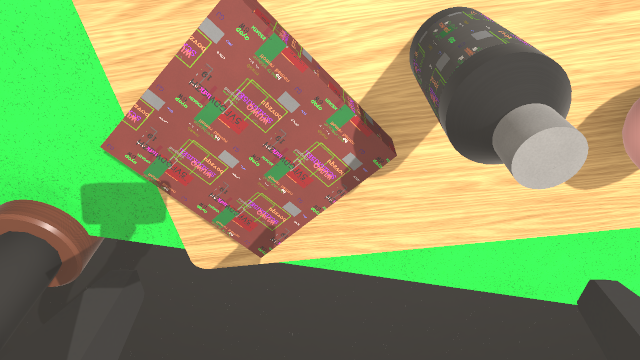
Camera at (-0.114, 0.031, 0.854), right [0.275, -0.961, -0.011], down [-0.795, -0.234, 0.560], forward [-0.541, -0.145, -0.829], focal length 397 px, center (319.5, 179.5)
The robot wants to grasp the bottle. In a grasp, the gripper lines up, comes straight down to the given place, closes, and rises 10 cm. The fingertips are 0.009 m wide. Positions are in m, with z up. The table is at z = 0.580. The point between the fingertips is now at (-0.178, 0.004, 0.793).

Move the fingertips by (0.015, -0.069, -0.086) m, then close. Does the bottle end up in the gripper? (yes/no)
yes

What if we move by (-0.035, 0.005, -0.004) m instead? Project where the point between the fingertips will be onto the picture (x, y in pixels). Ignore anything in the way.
(301, 351)
